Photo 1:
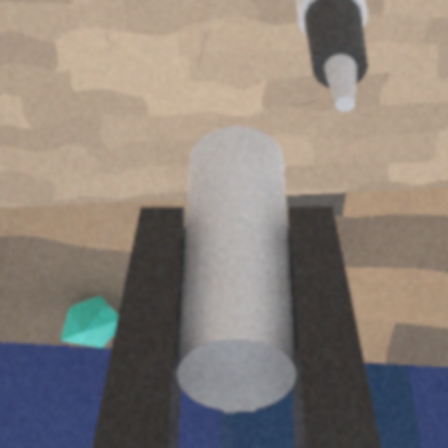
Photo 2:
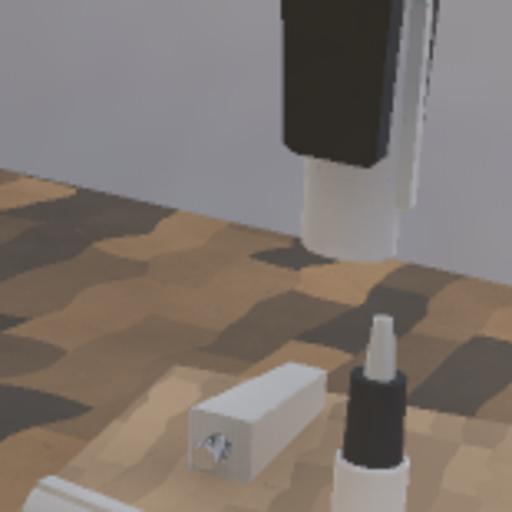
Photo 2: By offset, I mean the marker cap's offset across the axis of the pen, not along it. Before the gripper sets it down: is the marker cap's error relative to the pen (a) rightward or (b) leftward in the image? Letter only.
b

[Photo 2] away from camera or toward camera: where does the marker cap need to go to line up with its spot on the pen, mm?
away from camera, 18.6 mm

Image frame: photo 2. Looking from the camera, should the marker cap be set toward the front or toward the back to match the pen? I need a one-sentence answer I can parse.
It should be set toward the back.
